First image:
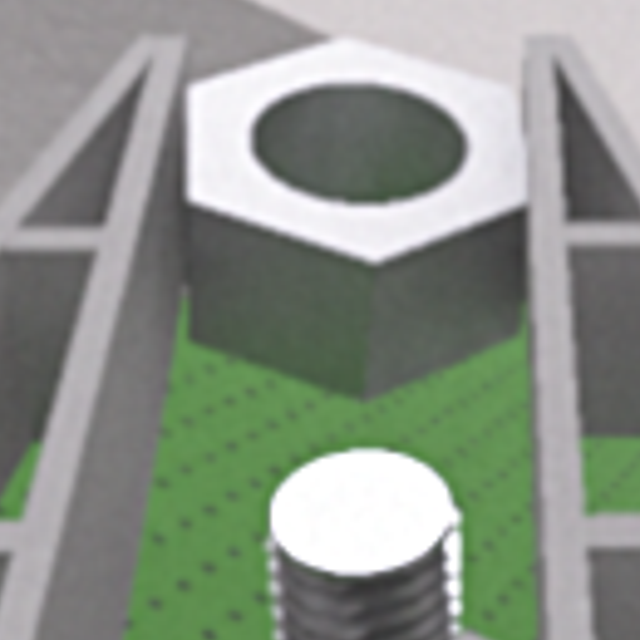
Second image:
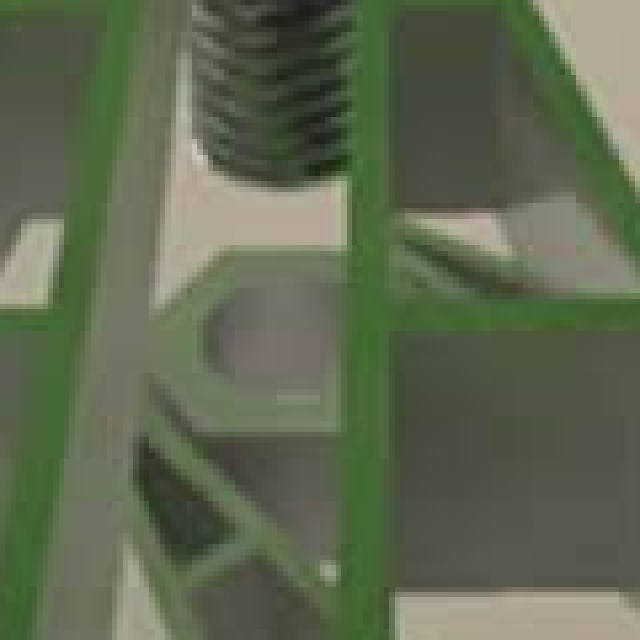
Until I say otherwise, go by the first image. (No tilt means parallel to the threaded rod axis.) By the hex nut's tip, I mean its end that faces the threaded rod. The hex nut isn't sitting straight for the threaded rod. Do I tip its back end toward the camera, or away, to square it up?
Away

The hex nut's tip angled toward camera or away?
away

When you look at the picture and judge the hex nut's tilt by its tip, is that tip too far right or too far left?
The tip is too far left.

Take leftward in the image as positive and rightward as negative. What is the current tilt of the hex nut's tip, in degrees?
5°
